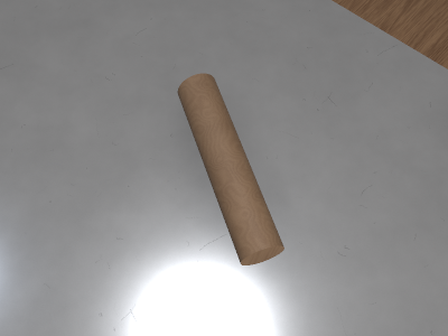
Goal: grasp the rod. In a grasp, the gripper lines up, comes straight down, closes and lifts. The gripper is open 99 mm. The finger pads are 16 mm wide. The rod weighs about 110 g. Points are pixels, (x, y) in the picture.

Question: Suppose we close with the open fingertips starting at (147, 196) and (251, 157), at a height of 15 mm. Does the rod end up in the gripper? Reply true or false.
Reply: true
